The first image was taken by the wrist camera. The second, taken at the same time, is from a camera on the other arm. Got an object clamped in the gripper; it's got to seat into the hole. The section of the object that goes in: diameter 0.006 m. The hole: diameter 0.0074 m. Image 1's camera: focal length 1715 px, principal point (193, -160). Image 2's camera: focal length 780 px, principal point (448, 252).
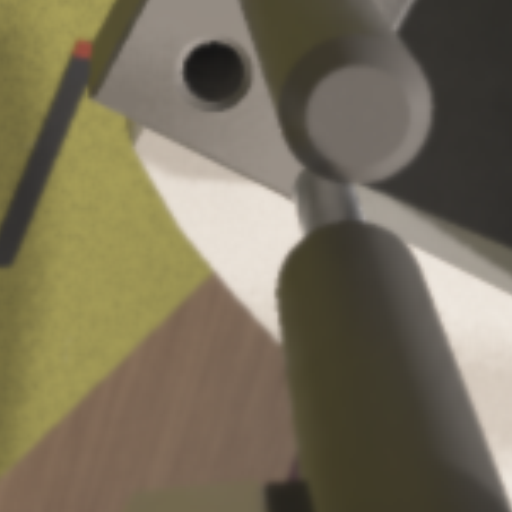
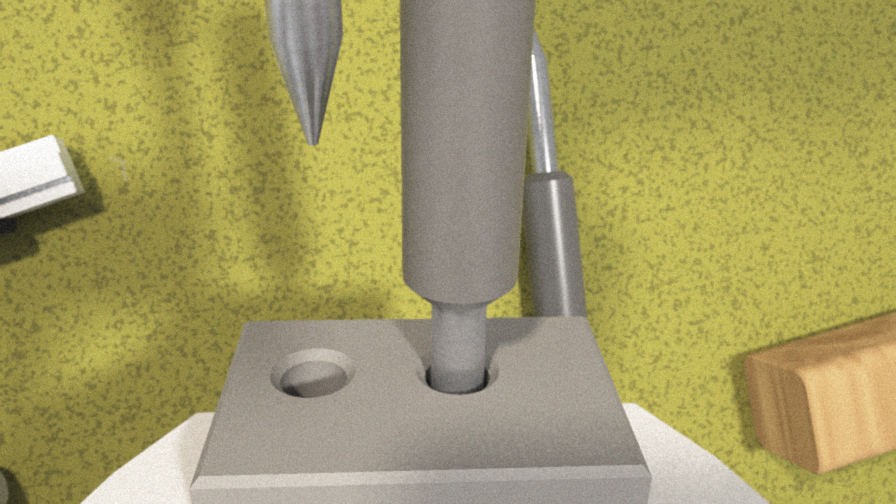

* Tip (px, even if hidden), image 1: (317, 163)
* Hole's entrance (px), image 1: (213, 73)
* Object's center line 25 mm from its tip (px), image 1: (338, 248)
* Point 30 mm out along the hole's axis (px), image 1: (229, 149)
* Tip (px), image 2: (313, 144)
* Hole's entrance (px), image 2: (313, 372)
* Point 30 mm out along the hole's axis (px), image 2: (293, 108)
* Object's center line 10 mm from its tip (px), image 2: (304, 21)
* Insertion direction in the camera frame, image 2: [-0.02, 0.89, 0.45]
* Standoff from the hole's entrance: 29.4 mm
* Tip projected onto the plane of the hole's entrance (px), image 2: (330, 421)
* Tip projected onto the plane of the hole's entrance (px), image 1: (288, 87)

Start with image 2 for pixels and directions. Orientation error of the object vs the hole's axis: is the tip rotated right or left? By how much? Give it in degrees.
Right, 0.2°

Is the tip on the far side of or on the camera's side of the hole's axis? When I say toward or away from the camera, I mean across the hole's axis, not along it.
Camera's side

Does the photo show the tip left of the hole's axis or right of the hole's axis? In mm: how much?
Right, 1.5 mm

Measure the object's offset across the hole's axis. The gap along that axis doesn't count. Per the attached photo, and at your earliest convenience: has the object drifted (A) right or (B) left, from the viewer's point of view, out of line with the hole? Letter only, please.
A

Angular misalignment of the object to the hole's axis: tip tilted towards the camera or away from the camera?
Towards

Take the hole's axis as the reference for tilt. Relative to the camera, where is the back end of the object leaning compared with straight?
Away from the camera
